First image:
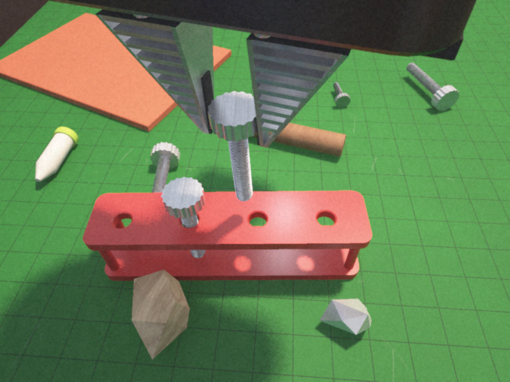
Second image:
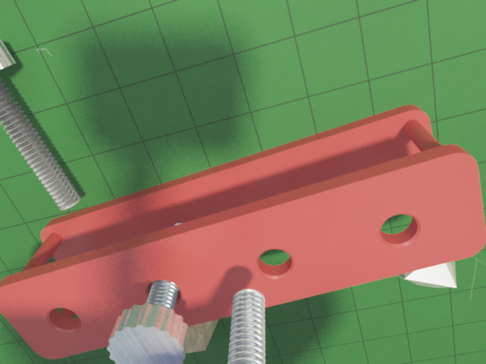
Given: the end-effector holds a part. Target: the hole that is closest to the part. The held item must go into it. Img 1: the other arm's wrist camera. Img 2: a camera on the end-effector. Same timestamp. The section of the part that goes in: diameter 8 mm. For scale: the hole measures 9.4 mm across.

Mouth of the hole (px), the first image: (257, 218)
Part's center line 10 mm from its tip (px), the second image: (247, 333)
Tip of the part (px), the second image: (249, 299)
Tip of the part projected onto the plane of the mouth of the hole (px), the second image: (250, 261)
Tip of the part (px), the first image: (244, 195)
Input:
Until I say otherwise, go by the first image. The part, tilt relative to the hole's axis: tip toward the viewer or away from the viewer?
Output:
Away
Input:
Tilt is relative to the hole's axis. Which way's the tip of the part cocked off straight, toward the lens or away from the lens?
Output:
Away
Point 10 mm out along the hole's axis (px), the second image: (276, 289)
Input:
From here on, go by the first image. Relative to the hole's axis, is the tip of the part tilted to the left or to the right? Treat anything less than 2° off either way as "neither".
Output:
neither
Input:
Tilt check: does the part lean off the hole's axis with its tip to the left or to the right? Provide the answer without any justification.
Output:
Right
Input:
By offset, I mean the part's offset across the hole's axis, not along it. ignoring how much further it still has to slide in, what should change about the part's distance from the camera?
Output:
make it closer
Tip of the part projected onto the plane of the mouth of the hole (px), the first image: (245, 213)
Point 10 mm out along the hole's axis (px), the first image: (257, 206)
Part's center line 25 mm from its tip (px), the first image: (240, 159)
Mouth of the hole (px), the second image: (274, 264)
